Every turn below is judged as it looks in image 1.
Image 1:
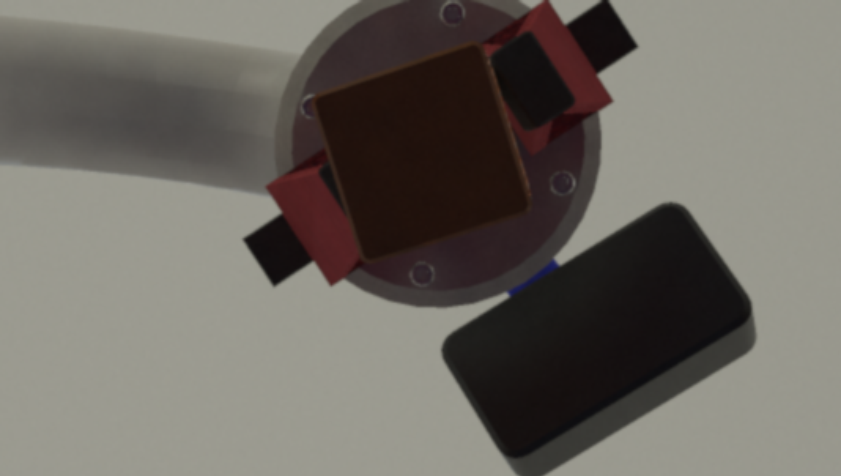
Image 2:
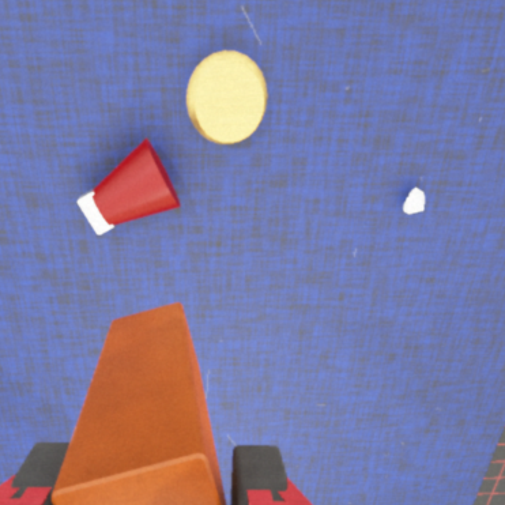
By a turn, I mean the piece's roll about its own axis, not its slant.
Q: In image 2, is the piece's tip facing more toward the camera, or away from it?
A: Away
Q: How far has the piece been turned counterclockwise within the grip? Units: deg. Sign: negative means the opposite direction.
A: -15
